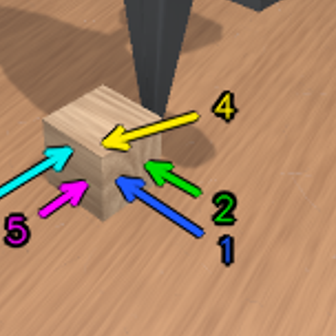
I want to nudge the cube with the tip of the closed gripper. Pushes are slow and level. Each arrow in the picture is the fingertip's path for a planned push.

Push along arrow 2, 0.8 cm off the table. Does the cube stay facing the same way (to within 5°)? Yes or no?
No
